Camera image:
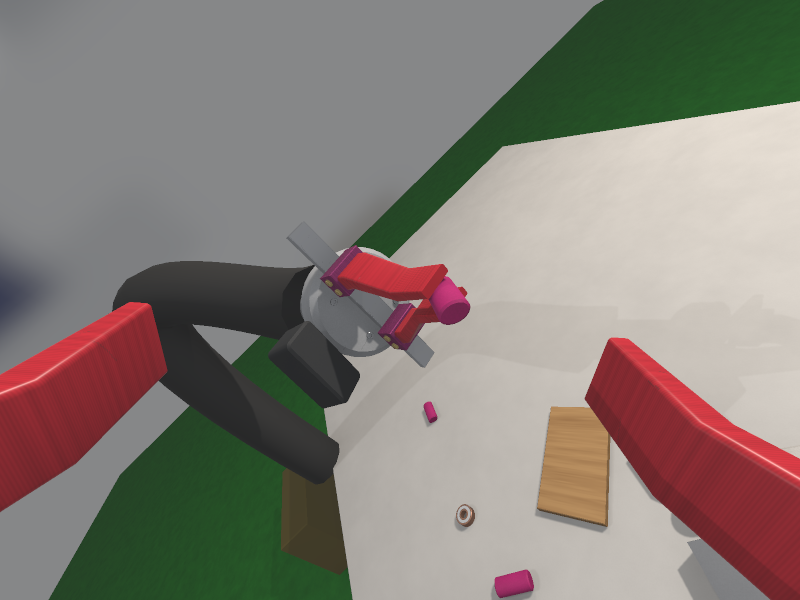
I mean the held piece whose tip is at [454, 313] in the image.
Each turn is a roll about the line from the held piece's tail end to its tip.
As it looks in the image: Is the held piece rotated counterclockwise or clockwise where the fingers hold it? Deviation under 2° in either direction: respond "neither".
clockwise

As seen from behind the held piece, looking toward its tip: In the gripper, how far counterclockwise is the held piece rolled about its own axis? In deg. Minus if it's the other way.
11

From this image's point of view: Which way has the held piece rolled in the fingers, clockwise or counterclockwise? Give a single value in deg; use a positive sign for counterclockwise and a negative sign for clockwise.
-11

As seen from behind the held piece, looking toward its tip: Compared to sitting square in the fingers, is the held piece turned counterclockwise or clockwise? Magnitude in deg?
11° counterclockwise
